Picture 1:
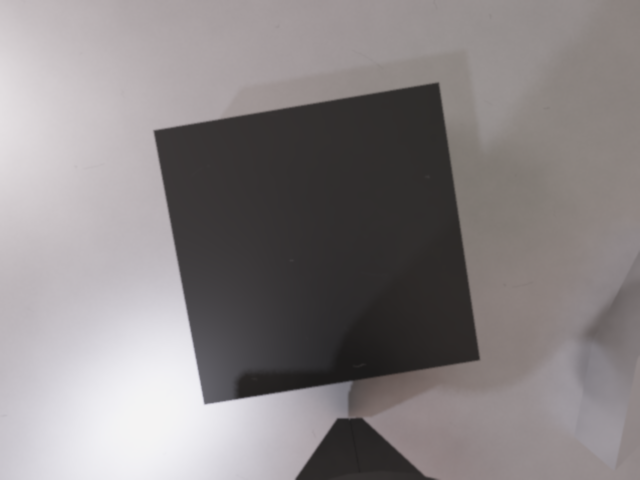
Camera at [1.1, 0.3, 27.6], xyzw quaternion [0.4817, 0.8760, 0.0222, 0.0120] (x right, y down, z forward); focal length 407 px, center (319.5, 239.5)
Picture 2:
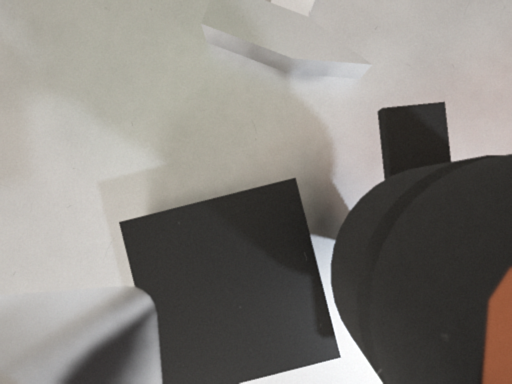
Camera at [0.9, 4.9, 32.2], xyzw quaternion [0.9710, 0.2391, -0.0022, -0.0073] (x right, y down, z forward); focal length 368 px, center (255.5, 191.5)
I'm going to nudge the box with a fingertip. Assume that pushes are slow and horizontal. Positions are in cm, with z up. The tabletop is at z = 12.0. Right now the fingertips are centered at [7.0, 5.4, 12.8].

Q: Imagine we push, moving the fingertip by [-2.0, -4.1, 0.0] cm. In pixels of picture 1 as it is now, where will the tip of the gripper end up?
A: [286, 324]

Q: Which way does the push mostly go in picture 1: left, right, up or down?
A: up

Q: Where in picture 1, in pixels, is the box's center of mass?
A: [319, 243]

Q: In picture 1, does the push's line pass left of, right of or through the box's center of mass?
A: Left of it

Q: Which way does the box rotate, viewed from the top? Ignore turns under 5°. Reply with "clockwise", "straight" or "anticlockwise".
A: clockwise
